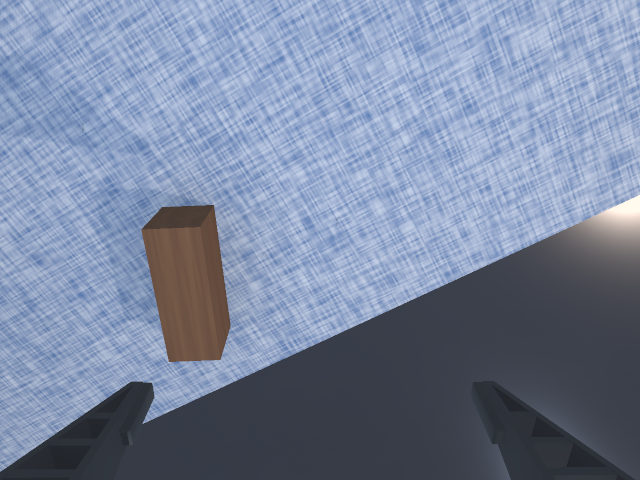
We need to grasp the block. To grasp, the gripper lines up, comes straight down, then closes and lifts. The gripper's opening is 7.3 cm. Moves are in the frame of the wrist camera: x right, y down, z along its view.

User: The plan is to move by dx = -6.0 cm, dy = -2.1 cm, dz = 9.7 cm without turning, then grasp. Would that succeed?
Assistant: Yes.
